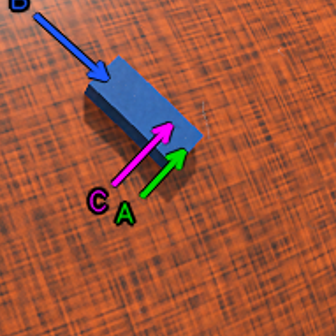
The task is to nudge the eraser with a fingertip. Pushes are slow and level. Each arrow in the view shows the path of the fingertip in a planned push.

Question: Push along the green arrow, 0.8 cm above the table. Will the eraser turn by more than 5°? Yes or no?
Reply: Yes
